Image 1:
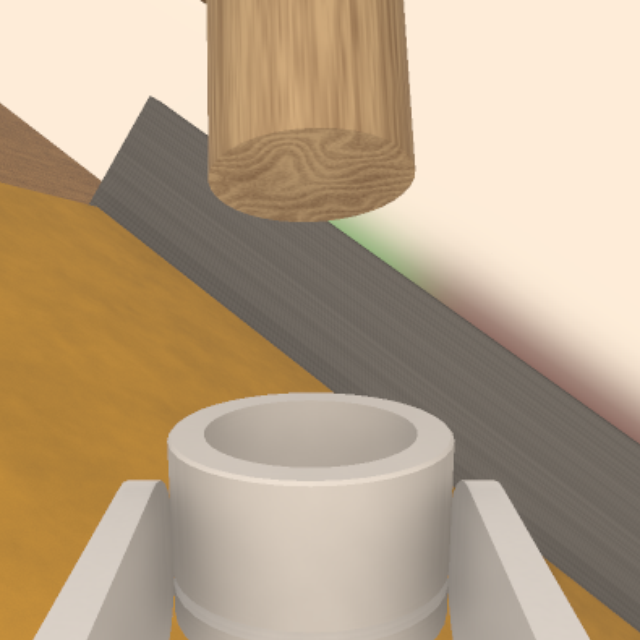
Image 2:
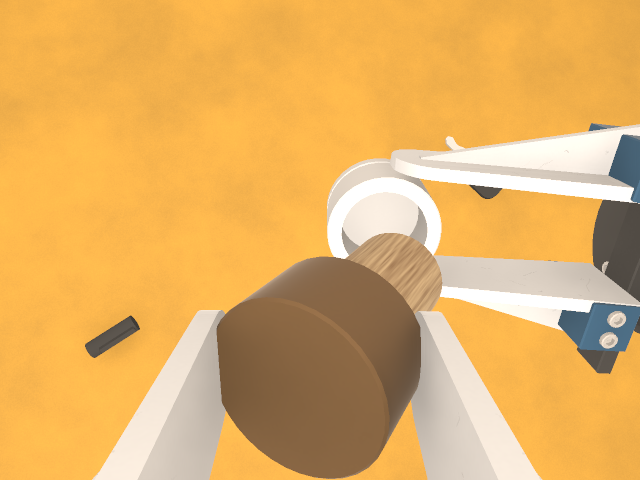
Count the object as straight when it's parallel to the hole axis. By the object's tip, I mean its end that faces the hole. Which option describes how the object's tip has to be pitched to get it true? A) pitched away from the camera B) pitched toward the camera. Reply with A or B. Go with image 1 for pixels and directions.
A

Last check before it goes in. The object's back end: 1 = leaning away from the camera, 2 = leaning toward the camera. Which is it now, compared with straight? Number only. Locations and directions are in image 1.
1

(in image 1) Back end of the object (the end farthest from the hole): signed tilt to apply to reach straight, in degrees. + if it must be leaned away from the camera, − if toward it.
-28°

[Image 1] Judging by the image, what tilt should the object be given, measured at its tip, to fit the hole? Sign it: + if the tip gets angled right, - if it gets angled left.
-2°
